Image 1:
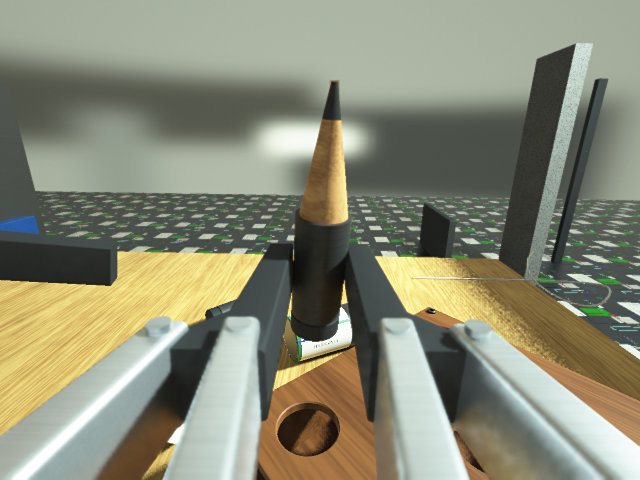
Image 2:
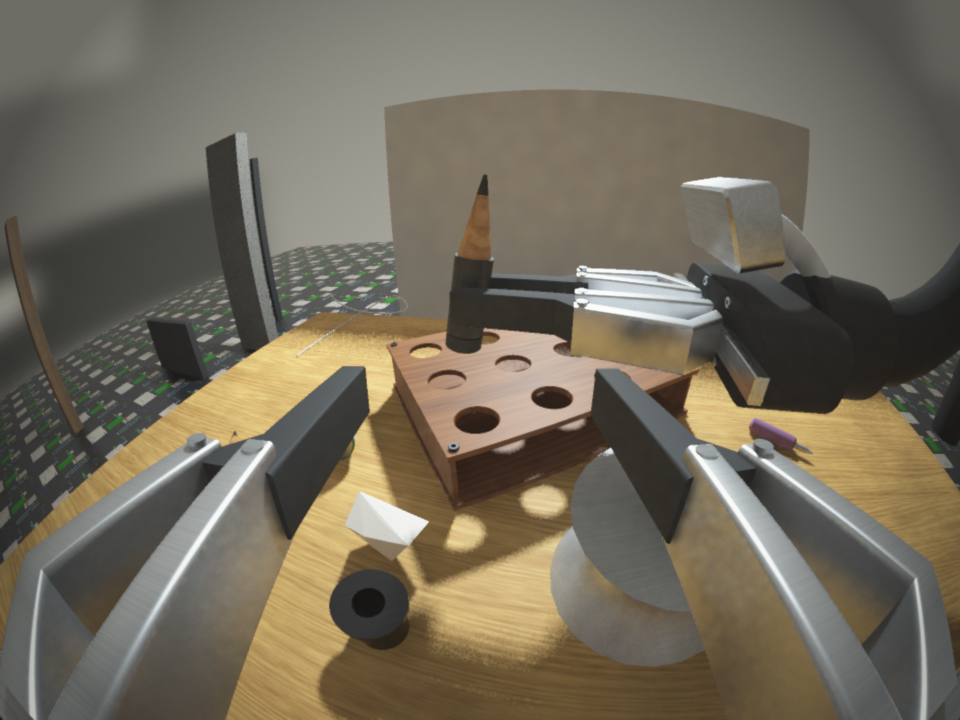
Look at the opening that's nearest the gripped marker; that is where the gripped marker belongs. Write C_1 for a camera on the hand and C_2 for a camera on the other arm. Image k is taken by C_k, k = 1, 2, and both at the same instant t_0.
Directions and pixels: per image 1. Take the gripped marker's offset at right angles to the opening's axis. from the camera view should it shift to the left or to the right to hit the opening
to the left

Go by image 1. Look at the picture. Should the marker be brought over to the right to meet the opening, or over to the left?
left

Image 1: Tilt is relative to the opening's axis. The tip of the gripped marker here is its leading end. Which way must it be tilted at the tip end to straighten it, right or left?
right

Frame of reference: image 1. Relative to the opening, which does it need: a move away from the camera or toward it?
toward

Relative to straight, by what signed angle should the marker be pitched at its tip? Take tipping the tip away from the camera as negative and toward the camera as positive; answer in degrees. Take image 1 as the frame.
+8.6°
